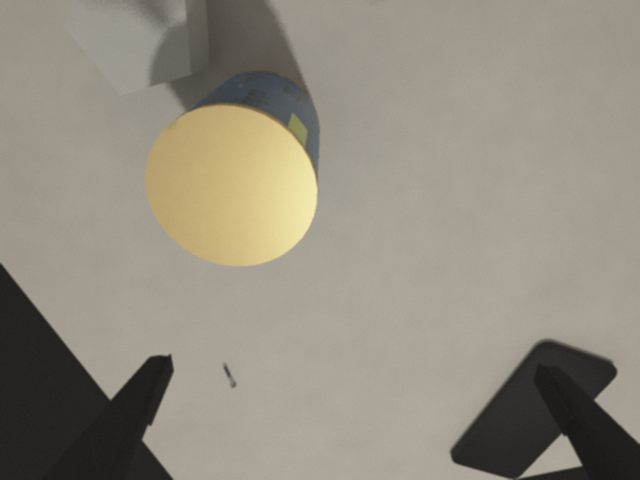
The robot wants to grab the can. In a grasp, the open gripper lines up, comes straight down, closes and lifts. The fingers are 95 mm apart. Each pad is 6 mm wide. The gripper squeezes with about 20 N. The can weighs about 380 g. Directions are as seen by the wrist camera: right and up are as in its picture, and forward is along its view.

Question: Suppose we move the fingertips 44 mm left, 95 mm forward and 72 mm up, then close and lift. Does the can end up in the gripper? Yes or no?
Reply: Yes
